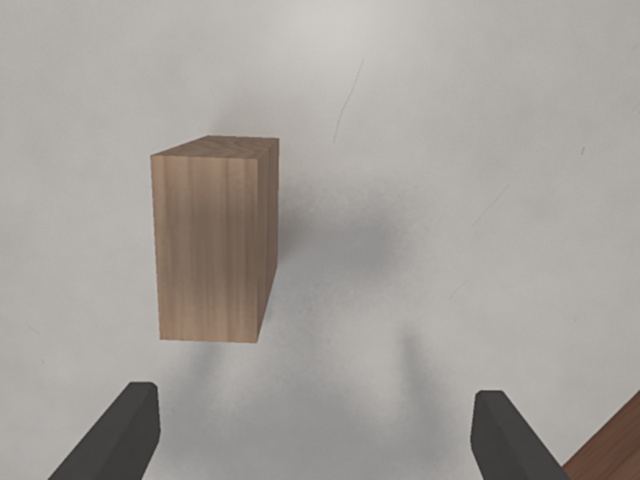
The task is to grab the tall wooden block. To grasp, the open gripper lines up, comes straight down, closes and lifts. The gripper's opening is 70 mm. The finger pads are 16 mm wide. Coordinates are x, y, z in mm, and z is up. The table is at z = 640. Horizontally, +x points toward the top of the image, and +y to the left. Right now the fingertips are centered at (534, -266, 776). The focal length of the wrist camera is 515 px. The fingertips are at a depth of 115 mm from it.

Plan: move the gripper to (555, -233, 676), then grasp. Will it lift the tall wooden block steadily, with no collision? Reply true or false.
true

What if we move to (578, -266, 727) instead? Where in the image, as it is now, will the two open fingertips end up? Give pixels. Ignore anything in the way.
(197, 178) and (438, 184)

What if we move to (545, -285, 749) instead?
(256, 313) and (519, 319)

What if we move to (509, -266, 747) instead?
(196, 425) and (438, 431)

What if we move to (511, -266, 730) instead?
(208, 388) and (427, 393)

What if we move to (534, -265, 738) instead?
(194, 334) and (432, 339)
